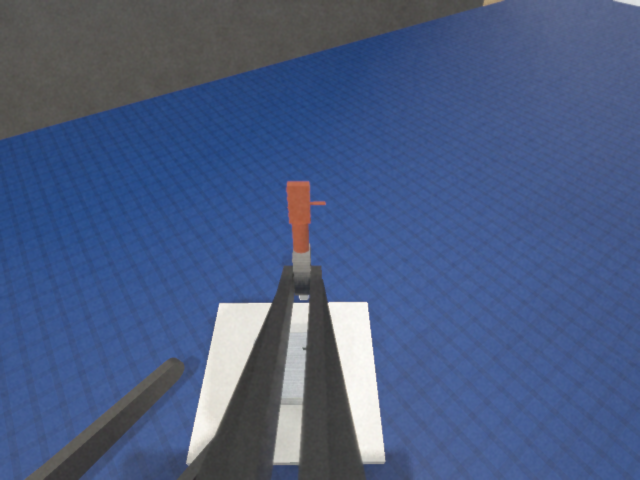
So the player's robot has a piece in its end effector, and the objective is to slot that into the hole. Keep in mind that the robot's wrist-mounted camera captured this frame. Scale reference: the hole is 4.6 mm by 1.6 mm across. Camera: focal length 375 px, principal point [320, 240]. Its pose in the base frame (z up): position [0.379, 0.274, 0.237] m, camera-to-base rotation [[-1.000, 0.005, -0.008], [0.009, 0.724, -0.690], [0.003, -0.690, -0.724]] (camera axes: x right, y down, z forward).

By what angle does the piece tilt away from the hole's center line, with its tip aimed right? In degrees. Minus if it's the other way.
+0.1

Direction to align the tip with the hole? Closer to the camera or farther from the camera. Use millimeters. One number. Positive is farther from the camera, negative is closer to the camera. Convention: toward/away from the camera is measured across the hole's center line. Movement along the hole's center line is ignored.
+6.5

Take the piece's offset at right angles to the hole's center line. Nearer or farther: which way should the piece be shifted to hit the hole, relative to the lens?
Farther

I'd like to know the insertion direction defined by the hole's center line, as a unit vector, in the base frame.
[0.00, 0.00, -1.00]

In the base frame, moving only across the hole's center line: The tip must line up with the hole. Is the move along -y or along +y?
-y

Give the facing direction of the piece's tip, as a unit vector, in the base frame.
[-0.01, 0.05, -1.00]

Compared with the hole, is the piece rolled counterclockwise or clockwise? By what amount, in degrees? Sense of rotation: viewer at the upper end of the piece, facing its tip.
Unclear from this view: probably between 23.0° clockwise and 10.0° counterclockwise. I'd look again from closer, or from another side.

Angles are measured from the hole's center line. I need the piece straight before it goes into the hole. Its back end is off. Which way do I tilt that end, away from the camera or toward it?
Toward the camera.

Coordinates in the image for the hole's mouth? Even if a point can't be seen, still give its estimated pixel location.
[306, 348]

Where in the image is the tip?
[304, 298]

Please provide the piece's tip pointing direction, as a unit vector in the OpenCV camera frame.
[0.00, 0.73, 0.69]

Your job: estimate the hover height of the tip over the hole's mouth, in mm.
54.7 mm

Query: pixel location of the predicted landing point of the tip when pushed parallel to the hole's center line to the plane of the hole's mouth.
[307, 360]
